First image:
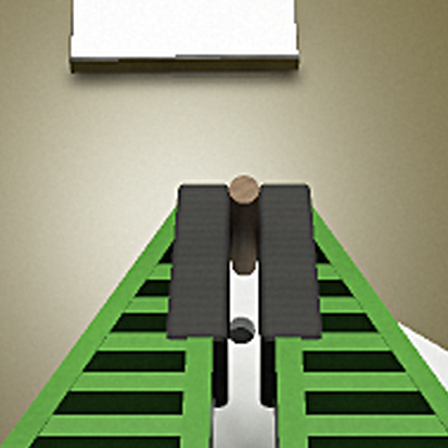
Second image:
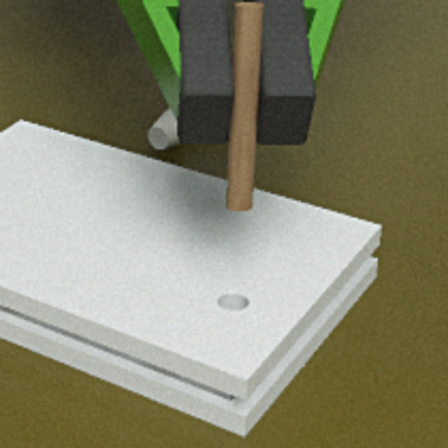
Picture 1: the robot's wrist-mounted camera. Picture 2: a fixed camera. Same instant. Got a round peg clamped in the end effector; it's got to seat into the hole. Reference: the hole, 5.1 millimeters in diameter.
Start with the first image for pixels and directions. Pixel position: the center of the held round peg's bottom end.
(244, 264)
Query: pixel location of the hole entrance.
(241, 330)
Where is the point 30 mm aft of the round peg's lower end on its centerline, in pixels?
(244, 192)
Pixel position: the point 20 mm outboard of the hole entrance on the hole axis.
(244, 274)
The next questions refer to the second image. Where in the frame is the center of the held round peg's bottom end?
(239, 206)
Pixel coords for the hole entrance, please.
(233, 301)
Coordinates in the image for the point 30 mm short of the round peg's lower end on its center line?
(248, 12)
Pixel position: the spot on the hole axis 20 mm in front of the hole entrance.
(237, 194)
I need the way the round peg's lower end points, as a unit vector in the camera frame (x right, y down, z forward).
[-0.01, 0.95, 0.32]
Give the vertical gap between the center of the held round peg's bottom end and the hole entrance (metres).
0.019 m
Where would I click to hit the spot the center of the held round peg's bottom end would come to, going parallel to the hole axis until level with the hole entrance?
(235, 309)
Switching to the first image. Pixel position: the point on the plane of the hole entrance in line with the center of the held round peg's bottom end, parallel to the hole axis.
(240, 318)
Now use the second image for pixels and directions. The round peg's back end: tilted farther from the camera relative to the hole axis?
yes
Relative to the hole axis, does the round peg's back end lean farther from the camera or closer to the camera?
farther
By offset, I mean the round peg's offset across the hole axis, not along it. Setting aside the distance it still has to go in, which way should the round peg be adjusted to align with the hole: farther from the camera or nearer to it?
Farther
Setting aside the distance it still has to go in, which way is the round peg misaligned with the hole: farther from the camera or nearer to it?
Nearer
